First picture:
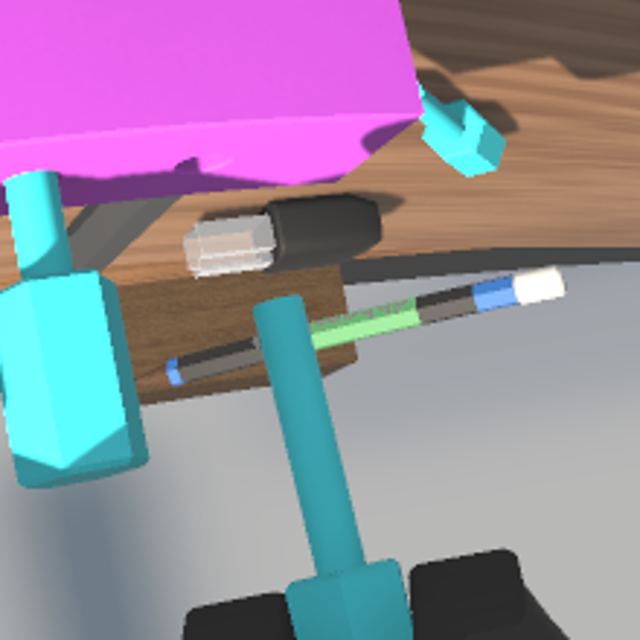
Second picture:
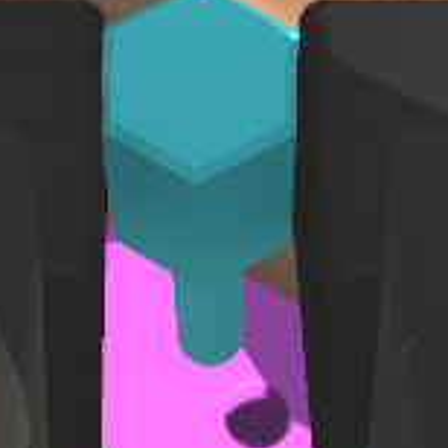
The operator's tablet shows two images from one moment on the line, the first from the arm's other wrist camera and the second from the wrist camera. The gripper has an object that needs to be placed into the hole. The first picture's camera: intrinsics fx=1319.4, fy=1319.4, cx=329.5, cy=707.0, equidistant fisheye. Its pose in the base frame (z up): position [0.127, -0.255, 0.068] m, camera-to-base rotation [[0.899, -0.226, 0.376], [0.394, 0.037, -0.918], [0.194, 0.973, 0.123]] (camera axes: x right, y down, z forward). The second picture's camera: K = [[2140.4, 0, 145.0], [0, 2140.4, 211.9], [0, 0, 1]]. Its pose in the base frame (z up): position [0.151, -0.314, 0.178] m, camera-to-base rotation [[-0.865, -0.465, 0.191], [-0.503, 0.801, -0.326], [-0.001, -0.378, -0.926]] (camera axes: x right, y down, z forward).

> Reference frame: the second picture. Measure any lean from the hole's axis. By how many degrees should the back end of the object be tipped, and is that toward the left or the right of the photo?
2.3°, toward the right.
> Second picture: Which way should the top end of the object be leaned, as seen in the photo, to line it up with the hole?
Right
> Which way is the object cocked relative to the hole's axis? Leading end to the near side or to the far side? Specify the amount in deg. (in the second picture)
far side, 0.5°
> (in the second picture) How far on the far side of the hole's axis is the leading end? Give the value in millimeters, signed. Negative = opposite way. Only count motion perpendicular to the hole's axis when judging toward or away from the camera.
+0.9
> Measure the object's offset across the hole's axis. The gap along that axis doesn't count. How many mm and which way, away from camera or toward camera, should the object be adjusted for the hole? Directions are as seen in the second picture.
0.9 mm toward the camera.
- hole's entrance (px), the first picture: [203, 163]
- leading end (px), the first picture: [276, 303]
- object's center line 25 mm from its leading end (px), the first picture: [347, 594]
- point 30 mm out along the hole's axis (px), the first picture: [272, 510]
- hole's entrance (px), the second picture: [256, 414]
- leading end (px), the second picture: [210, 335]
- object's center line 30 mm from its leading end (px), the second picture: [201, 148]
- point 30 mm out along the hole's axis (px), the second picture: [281, 261]
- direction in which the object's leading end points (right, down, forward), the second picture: [0.04, 0.37, 0.93]
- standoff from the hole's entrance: 13.0 mm
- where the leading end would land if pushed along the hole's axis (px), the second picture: [205, 395]
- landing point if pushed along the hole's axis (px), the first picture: [247, 158]
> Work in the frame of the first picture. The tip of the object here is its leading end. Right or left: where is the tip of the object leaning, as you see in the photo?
left
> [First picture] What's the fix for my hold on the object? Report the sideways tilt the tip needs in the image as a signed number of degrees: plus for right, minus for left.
2.3°
